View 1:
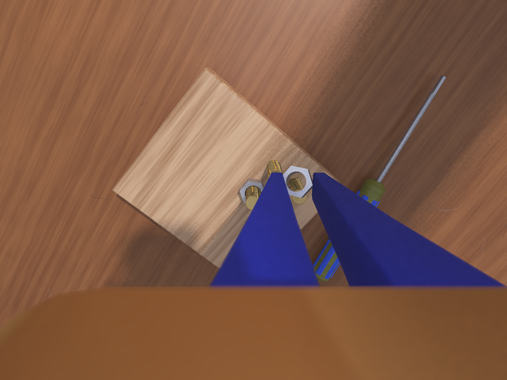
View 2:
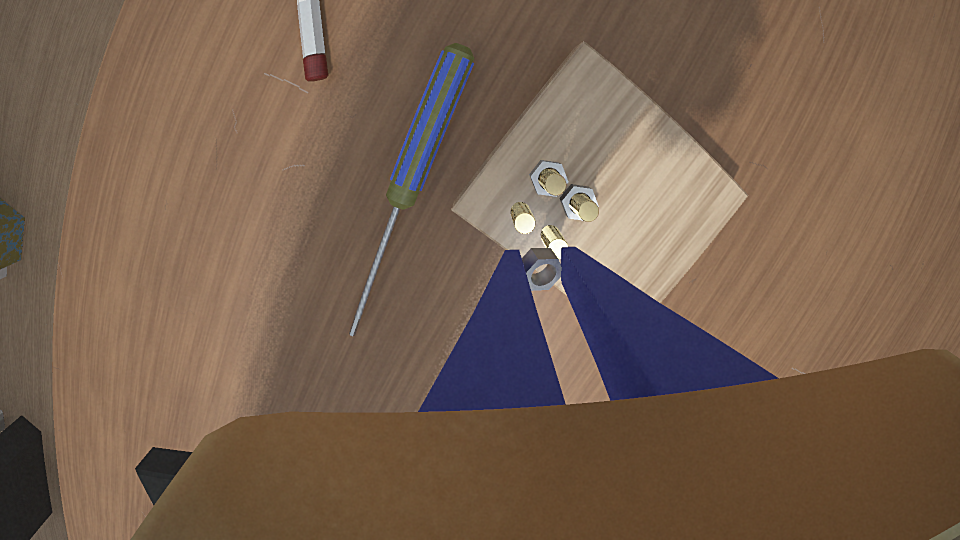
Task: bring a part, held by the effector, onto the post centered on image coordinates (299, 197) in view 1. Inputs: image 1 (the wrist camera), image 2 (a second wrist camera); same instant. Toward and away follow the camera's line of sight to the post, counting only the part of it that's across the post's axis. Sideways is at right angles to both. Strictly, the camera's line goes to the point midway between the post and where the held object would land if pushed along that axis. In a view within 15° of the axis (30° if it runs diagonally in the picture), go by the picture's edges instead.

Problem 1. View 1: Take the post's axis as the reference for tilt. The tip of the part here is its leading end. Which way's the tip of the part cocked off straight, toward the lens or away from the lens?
Away
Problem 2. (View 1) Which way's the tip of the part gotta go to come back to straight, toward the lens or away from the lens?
Toward
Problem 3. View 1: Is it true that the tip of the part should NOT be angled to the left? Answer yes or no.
no
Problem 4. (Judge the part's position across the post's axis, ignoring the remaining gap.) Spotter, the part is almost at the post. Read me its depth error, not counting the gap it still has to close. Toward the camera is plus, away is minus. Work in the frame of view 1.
+11.3 mm
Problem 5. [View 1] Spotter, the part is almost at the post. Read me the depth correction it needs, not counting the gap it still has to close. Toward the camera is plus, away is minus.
-11.3 mm
